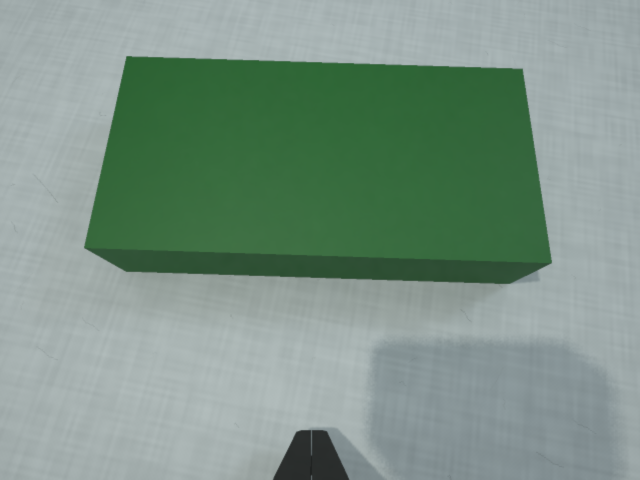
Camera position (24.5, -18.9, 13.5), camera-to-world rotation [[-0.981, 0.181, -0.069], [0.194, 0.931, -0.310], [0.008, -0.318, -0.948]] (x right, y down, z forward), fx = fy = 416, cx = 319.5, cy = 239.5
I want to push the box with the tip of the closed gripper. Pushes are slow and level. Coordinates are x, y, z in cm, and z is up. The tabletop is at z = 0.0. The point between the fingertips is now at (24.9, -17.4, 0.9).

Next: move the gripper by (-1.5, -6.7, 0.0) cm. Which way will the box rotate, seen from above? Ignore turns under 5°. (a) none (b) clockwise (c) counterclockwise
a

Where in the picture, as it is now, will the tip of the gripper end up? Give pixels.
(319, 206)

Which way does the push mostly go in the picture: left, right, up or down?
up

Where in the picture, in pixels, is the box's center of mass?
(320, 171)

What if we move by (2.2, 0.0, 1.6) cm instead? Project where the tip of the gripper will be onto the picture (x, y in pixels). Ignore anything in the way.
(219, 467)

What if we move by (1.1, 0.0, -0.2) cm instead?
(272, 446)
